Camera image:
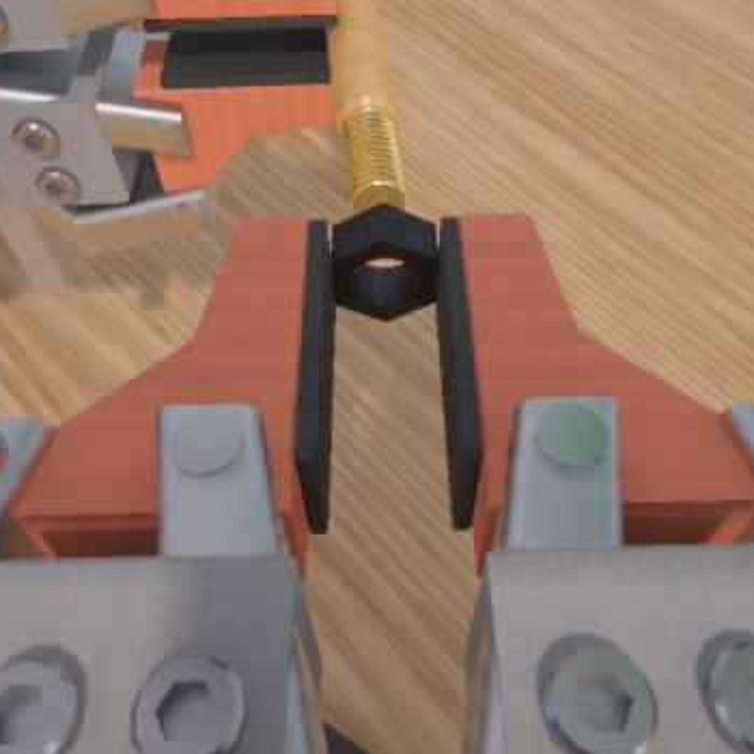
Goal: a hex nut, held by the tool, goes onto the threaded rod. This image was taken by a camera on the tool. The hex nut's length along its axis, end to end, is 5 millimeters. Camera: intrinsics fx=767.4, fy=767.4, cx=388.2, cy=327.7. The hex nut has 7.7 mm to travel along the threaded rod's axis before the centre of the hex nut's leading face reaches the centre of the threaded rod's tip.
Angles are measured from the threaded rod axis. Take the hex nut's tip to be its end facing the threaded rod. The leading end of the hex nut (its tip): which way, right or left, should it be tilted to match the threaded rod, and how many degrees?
Left, 5°
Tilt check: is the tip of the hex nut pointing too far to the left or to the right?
right
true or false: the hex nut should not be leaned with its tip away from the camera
true
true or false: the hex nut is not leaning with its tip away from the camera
false
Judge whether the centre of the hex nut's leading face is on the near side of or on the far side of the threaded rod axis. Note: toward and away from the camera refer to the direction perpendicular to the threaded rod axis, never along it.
near side
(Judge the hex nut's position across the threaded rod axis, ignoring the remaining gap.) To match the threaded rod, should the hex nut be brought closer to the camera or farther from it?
Farther
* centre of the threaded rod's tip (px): (379, 203)
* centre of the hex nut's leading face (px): (384, 244)
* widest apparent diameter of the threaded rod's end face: 56 px
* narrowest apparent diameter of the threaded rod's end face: 40 px
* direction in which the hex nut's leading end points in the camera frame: [-0.02, -0.77, 0.63]
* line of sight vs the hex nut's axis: 45°
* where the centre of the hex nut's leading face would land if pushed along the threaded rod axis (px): (376, 188)
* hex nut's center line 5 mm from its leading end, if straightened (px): (390, 284)
